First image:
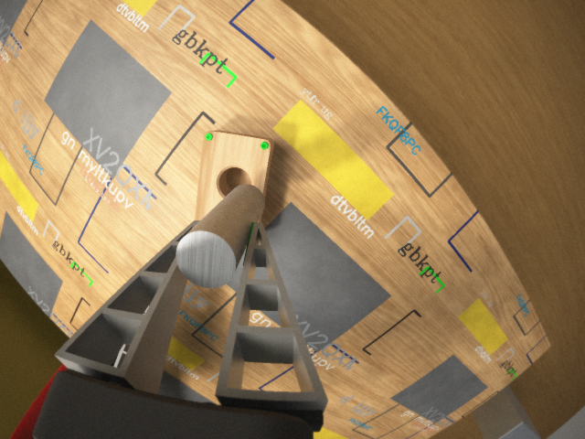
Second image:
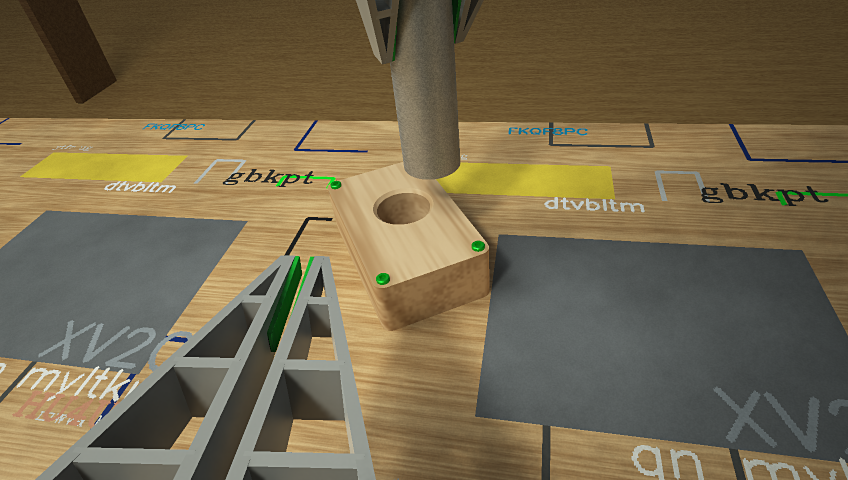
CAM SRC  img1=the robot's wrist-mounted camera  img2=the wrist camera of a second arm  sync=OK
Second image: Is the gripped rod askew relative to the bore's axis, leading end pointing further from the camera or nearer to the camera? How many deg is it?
0 degrees
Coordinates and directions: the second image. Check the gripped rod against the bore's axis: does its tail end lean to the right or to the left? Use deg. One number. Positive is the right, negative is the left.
0
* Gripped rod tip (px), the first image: (246, 202)
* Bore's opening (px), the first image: (234, 184)
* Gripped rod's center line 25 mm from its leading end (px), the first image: (240, 210)
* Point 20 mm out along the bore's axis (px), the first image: (229, 188)
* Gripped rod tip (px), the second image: (432, 163)
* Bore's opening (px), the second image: (403, 205)
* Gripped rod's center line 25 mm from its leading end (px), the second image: (428, 122)
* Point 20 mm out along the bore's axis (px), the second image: (398, 176)
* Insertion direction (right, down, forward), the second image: [0.09, 0.76, 0.64]
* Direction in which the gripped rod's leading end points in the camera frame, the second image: [0.09, 0.76, 0.64]
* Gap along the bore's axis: 26.4 mm
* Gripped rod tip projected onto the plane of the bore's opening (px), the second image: (435, 202)
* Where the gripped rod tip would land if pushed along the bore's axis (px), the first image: (252, 194)
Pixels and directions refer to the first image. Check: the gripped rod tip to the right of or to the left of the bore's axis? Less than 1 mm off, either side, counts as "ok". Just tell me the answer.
Right
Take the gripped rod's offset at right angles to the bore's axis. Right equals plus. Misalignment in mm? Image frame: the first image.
16.1 mm
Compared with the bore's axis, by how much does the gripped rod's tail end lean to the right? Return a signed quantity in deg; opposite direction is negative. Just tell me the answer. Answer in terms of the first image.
0
